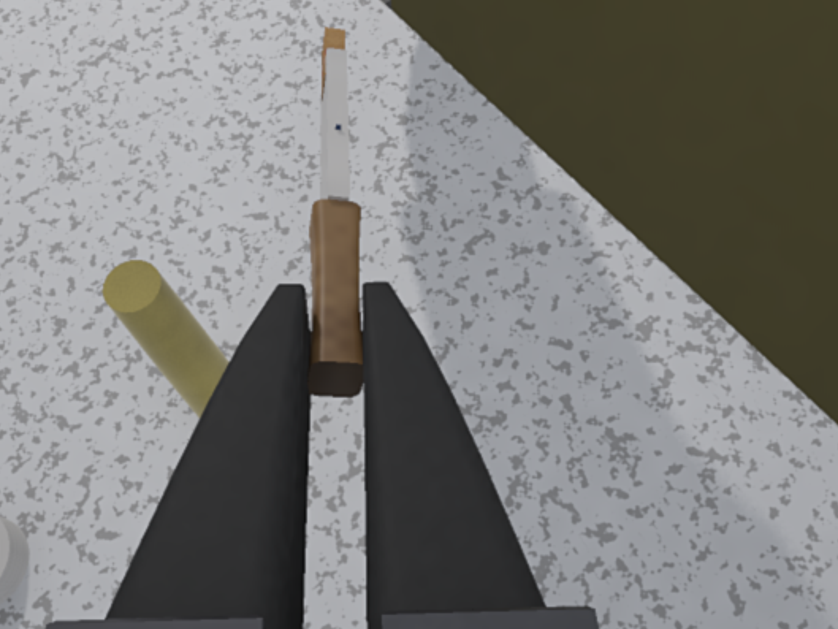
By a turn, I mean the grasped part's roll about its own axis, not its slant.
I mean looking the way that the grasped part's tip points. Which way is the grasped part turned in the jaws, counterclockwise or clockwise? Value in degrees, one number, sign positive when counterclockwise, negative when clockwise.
-10
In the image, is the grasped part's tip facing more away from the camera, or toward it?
away
